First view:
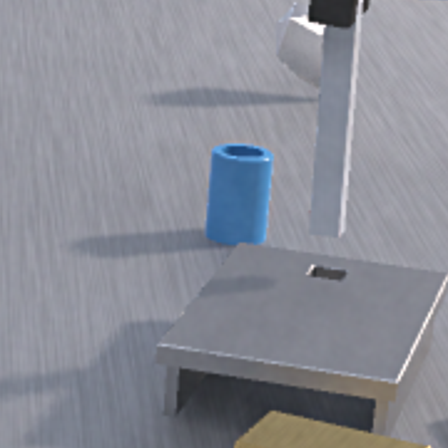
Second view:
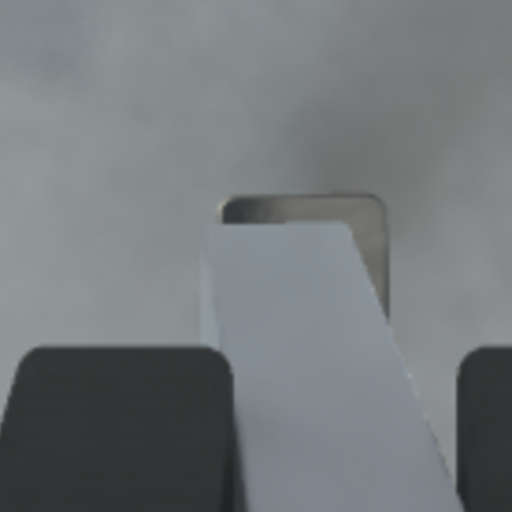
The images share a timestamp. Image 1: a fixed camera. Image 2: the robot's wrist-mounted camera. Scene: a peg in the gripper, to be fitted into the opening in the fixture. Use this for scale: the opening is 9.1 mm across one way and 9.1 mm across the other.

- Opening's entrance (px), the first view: (327, 273)
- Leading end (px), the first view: (326, 232)
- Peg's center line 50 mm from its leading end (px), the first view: (341, 36)
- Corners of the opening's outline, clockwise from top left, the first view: (313, 265), (347, 270), (341, 280), (307, 275)
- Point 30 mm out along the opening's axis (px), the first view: (339, 160)
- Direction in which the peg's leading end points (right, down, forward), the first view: [-0.05, 0.91, 0.40]
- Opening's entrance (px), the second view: (302, 279)
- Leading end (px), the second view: (275, 298)
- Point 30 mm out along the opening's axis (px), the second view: (296, 396)
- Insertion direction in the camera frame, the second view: [0.00, -0.18, 0.98]
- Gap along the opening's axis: 11.2 mm
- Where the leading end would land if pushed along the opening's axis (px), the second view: (278, 258)
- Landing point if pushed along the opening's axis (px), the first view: (322, 273)

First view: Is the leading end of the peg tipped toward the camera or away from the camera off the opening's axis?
Toward

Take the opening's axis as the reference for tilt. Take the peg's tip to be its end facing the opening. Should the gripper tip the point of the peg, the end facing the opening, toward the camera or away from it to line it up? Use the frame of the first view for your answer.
Away from it

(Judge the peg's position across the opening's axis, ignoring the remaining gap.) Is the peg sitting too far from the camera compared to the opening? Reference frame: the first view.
No

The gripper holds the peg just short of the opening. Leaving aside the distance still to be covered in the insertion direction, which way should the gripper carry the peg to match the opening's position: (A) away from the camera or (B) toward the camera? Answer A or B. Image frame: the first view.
A

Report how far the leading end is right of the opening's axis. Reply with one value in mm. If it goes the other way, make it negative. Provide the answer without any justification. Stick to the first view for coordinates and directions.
-1.4

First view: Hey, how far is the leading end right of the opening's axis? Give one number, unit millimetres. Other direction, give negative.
-1.4

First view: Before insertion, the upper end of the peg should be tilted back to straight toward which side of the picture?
Right

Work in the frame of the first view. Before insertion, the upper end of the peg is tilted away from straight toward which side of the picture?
Left
